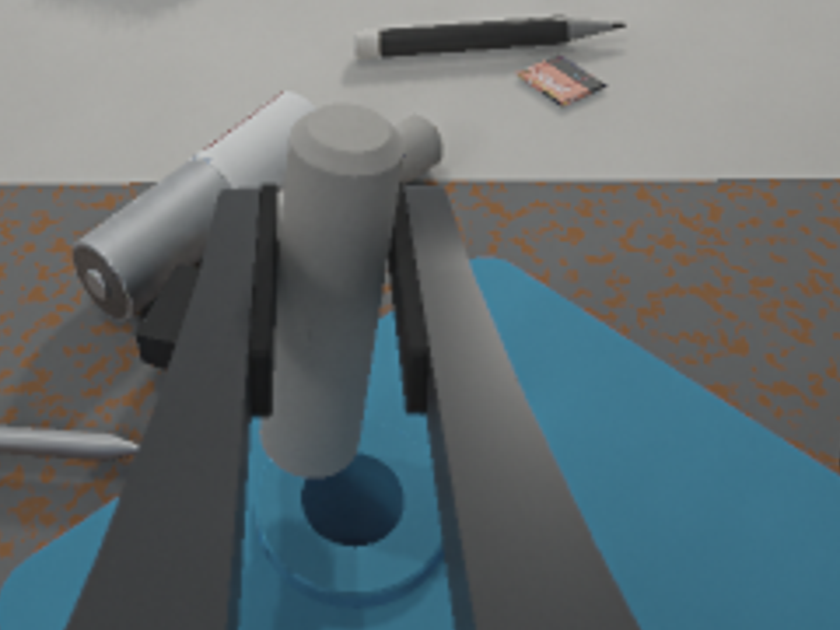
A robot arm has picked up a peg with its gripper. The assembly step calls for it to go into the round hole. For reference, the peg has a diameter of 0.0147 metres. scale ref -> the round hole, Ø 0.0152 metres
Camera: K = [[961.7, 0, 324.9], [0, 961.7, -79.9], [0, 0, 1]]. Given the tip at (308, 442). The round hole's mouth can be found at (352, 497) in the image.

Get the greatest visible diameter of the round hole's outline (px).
103

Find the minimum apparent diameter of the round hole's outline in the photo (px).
93

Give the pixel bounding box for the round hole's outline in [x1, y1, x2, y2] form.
[301, 452, 404, 546]

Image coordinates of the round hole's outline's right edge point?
(404, 498)

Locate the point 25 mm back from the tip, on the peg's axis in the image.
(325, 309)

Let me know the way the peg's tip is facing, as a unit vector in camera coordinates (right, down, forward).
[-0.10, 0.93, 0.36]

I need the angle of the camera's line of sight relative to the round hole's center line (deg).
38.7

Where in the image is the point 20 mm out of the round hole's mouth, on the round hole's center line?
(355, 393)

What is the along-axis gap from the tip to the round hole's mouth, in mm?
8.2

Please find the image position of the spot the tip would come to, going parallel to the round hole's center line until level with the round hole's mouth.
(308, 483)

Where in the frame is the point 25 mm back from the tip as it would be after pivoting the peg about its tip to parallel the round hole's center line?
(309, 306)

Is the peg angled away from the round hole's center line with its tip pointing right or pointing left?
Left

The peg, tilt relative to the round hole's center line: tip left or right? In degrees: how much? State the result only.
5.2° left

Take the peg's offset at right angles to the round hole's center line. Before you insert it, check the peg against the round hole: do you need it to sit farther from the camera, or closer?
Closer

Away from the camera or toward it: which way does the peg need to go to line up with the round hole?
toward

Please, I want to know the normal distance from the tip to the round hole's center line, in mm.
6.9
